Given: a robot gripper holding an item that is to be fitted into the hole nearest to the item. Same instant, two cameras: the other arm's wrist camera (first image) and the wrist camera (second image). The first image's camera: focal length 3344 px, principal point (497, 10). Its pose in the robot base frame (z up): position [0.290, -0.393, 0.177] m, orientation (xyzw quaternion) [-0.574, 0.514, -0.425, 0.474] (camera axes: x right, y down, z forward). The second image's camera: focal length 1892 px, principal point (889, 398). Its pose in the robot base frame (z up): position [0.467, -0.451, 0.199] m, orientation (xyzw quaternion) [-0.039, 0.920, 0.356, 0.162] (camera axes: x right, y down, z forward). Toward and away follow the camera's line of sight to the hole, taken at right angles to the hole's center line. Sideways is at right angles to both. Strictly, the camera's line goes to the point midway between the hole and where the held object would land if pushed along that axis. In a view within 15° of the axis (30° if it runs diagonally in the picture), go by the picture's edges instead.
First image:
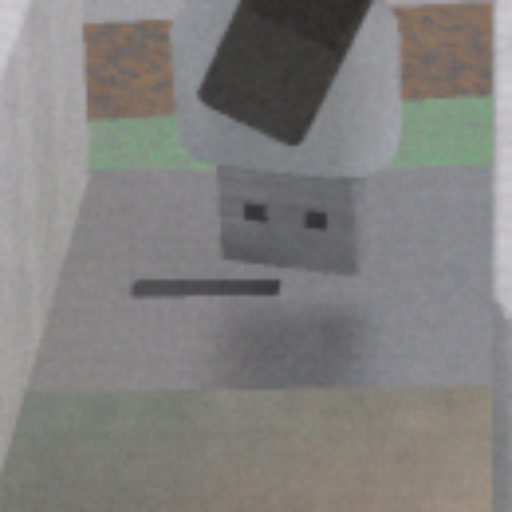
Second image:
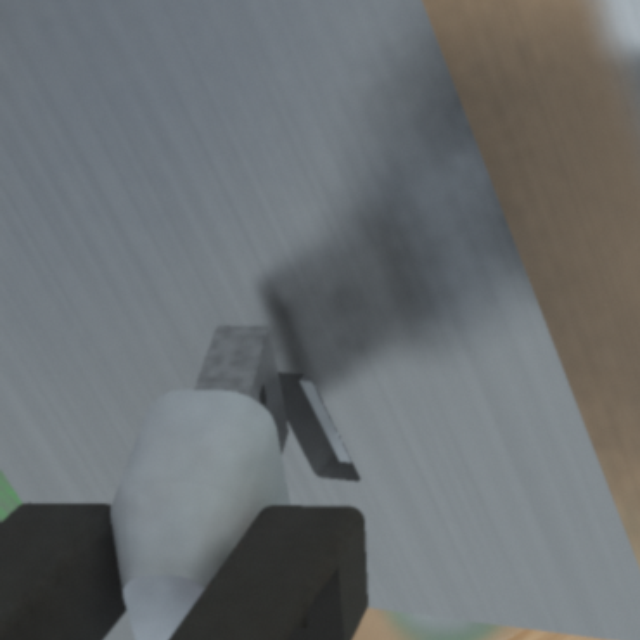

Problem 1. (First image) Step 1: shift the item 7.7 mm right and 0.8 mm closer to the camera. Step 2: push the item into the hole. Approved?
Not yet. That move goes the wrong way. Tilt the item's back end 2 deg right and 22 deg farther from the camera, pivoting on its tip. Roll it 15 deg counterclockwise, as seen from its back end. Move the item 7.7 mm left and 0.8 mm closer to the camera. Then guide it straight in.
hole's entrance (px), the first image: (206, 287)
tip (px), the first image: (295, 254)
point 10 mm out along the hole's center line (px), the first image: (204, 173)
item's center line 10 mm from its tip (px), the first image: (290, 159)
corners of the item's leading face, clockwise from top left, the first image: (235, 230), (370, 247), (357, 279), (220, 261)
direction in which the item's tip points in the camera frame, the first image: [0.01, 0.84, 0.55]
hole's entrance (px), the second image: (312, 427)
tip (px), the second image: (253, 379)
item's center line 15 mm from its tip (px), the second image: (216, 497)
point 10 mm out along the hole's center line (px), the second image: (250, 503)
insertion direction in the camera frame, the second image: [0.33, -0.64, 0.69]
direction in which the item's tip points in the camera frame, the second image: [-0.06, -0.64, 0.77]
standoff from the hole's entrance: 2.6 mm
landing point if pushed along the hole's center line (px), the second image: (270, 360)
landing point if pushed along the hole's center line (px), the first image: (295, 283)
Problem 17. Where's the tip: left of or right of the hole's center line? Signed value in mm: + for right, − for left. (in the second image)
-6.5
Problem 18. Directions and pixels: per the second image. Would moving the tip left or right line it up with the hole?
right
